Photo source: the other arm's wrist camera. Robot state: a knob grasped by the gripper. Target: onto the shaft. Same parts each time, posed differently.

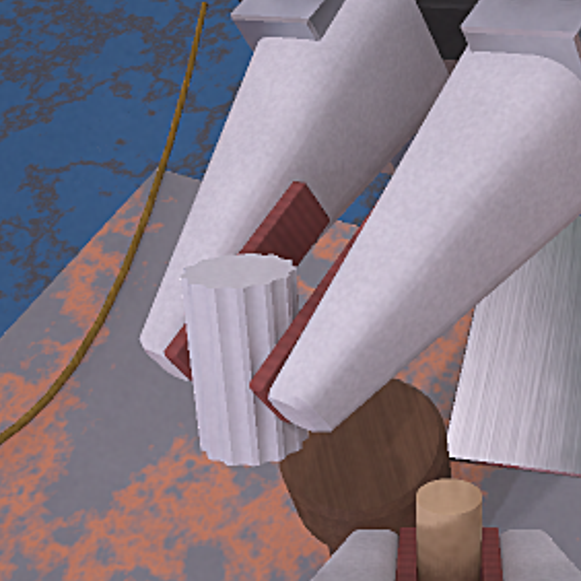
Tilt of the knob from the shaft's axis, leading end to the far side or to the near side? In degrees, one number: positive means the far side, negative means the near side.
0
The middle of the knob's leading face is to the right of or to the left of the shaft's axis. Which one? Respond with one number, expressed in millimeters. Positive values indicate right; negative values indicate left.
-24.1
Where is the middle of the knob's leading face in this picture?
(254, 439)
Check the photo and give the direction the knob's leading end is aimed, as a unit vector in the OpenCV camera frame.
[0.00, 0.93, 0.37]
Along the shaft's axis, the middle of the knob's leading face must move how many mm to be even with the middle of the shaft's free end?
0.8 mm

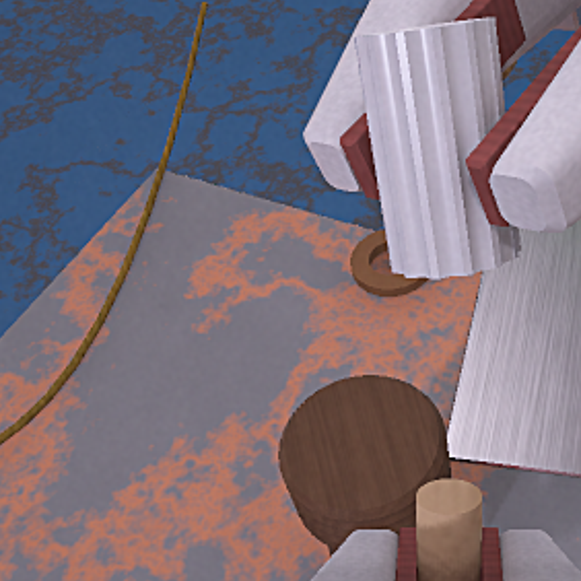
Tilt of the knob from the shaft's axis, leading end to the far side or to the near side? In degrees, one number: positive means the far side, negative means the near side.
-3
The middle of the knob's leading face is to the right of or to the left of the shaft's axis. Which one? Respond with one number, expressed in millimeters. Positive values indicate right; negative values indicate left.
+0.7
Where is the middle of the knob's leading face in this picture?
(455, 258)
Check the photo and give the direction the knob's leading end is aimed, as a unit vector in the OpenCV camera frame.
[0.13, 0.94, 0.33]
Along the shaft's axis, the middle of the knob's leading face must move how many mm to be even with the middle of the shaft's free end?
30.7 mm

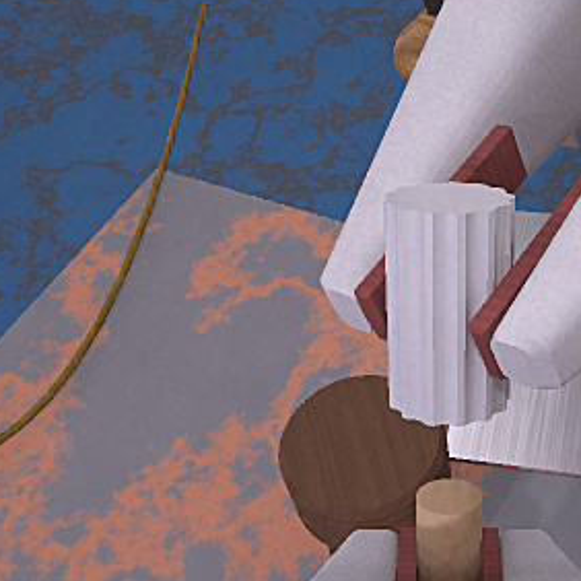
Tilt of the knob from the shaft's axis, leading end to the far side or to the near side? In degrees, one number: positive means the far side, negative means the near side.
0
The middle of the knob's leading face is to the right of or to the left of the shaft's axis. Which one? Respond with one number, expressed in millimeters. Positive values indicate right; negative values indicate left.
0.0
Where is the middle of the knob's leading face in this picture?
(449, 398)
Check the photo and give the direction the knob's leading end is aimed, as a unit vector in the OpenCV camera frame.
[0.00, 0.93, 0.37]
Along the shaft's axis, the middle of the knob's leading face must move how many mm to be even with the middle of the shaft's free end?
13.2 mm

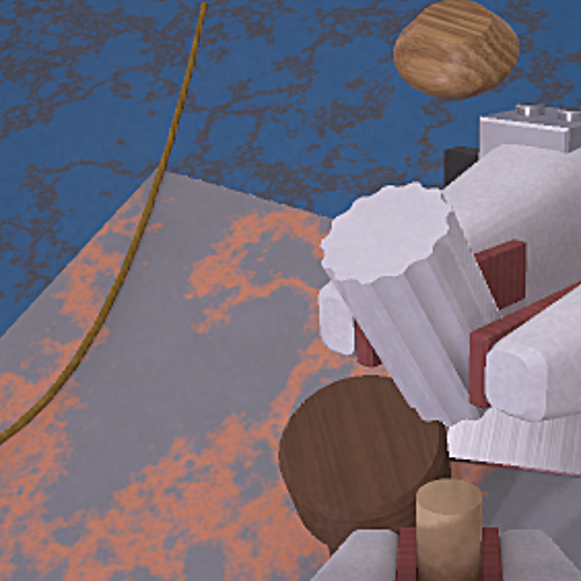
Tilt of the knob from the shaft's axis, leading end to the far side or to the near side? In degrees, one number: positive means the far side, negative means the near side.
+26
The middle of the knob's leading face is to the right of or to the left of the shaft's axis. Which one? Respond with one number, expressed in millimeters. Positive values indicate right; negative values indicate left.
+1.5
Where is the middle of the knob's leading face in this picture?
(462, 375)
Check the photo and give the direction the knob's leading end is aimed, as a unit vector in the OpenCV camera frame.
[0.33, 0.64, 0.70]
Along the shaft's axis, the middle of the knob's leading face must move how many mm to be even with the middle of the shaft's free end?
15.3 mm

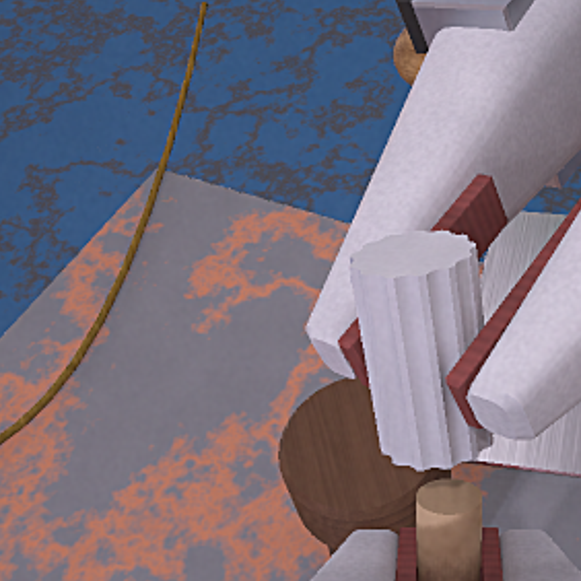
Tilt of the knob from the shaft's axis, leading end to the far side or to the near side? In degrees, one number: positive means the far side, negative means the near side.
+3
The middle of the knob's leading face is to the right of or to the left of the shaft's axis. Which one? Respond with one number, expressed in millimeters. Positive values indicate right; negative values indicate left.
-1.3
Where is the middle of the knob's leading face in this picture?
(438, 437)
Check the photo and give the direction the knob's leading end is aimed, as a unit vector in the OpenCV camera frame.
[0.12, 0.90, 0.43]
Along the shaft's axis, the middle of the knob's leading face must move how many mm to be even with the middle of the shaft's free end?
7.1 mm

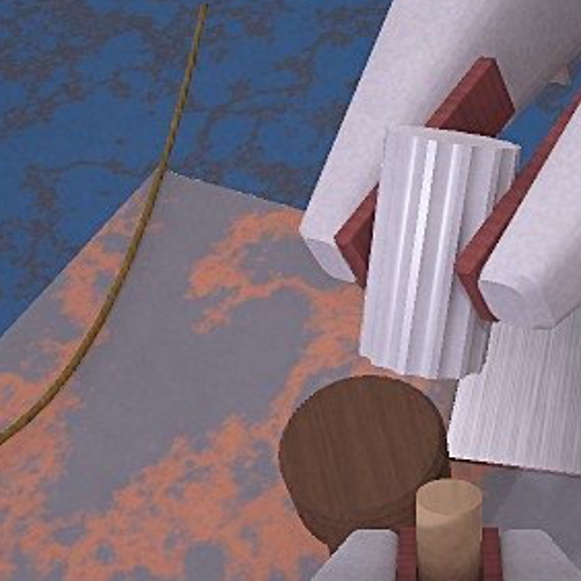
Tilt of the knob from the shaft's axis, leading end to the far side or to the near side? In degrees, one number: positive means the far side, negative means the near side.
-5
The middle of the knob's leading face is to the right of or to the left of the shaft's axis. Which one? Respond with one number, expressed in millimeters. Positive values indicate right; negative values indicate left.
-3.0
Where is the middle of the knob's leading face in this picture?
(421, 355)
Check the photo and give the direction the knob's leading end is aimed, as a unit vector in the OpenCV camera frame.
[-0.15, 0.95, 0.29]
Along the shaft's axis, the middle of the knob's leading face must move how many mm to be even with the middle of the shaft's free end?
20.2 mm

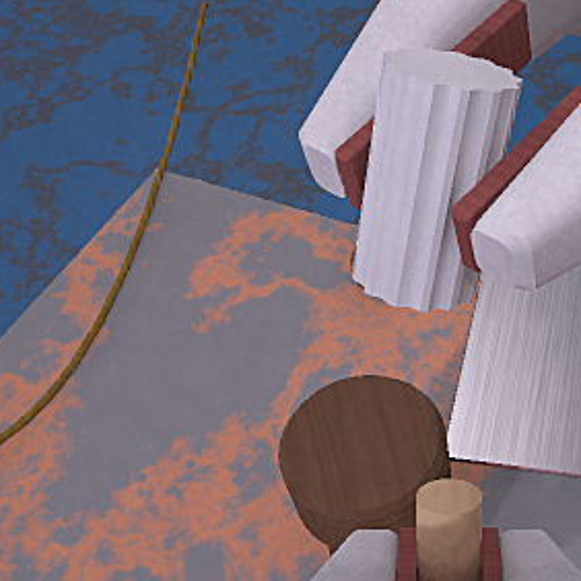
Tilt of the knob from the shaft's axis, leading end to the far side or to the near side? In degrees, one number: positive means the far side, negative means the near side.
+8
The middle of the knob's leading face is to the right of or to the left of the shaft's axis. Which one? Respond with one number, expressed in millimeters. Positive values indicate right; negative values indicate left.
-3.8
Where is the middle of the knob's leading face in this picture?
(414, 280)
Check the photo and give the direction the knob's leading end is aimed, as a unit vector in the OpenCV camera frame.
[-0.18, 0.85, 0.49]
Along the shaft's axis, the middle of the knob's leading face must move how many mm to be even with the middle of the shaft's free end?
27.2 mm

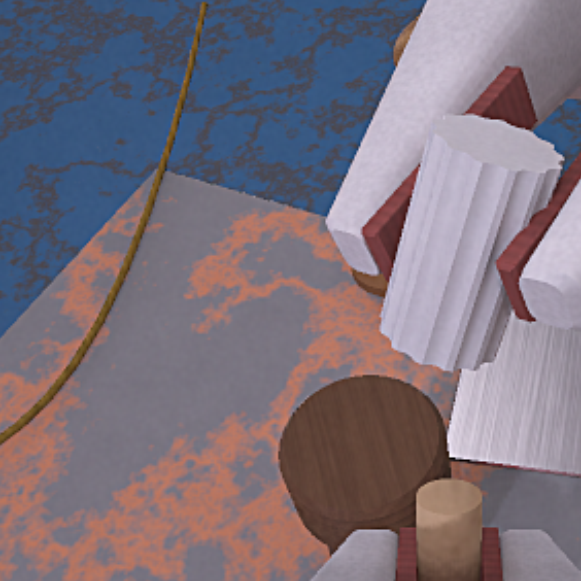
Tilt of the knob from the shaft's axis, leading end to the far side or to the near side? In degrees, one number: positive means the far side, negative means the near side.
+10
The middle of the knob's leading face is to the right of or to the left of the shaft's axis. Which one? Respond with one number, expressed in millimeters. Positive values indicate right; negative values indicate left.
-1.1
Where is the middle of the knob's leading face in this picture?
(439, 334)
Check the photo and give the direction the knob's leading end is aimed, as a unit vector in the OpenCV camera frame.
[-0.26, 0.82, 0.51]
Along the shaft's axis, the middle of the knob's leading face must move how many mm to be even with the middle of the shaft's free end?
20.7 mm
